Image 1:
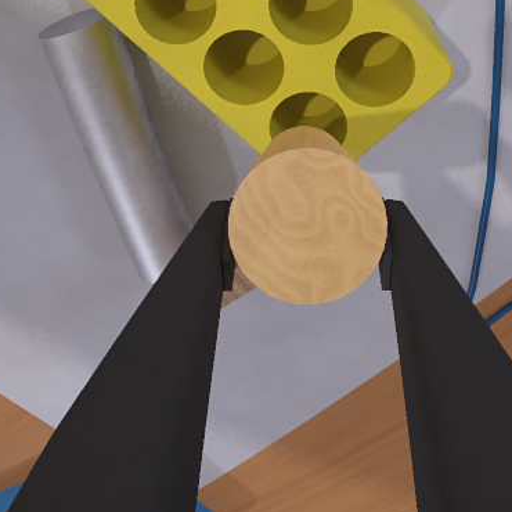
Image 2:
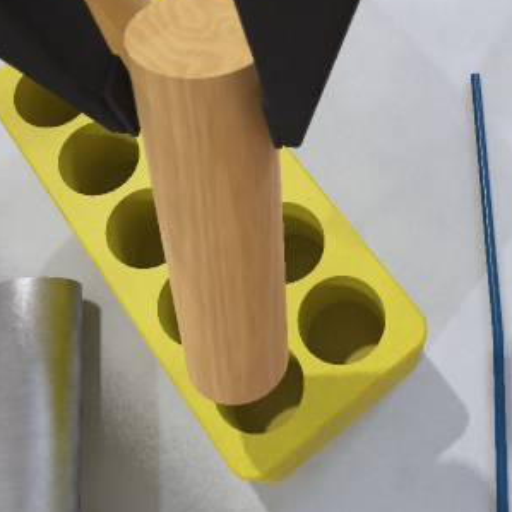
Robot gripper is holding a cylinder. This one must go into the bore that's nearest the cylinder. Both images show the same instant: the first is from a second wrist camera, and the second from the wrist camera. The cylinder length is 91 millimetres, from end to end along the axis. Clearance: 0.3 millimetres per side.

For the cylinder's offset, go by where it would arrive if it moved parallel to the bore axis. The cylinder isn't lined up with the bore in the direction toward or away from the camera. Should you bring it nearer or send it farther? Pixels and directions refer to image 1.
Farther

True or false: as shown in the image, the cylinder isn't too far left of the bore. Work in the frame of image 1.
False

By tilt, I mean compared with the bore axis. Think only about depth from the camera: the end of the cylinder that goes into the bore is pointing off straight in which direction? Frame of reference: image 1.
Away from the camera
